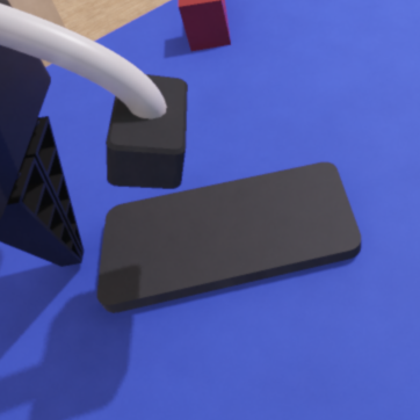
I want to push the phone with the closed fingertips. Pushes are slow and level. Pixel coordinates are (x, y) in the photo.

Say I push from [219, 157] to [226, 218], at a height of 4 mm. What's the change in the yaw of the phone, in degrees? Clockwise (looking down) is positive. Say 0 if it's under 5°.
0
